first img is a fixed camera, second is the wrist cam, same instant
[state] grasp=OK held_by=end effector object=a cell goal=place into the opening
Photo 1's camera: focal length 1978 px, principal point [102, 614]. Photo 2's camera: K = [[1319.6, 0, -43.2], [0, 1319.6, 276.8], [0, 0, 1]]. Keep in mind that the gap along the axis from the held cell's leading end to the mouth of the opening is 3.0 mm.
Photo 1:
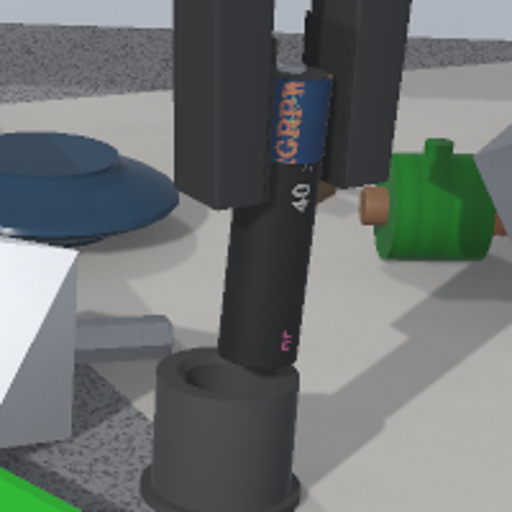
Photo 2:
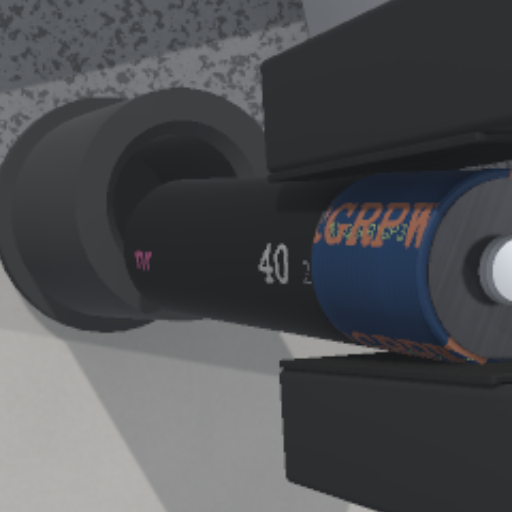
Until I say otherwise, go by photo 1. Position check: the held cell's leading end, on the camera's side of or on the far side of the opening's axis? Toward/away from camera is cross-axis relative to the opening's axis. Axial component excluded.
Far side
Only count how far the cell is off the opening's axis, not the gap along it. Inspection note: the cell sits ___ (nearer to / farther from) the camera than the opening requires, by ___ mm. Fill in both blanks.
Farther from, 1 mm
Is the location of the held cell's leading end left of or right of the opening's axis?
Right
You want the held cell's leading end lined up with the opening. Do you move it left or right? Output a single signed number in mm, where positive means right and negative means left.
-5
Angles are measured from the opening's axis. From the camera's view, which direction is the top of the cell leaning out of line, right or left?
Right
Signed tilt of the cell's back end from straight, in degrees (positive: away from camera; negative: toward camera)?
+3°
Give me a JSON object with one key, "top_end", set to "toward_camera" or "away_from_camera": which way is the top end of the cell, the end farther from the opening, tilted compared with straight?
{"top_end": "away_from_camera"}
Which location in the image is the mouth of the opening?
[228, 372]
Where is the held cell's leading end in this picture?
[256, 356]
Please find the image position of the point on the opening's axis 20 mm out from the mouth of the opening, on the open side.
[235, 265]
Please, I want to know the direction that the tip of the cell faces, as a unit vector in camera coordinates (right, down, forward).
[-0.08, 0.89, 0.45]
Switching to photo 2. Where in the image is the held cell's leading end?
[183, 246]
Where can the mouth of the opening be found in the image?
[184, 204]
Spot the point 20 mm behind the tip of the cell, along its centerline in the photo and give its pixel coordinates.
[282, 253]
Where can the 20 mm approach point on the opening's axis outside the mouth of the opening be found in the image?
[277, 191]
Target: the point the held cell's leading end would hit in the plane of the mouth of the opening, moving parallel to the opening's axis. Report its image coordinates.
[171, 247]
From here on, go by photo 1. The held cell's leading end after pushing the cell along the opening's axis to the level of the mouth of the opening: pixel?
[255, 372]
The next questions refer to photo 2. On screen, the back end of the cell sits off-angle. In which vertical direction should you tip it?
Up
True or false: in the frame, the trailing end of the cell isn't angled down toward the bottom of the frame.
False
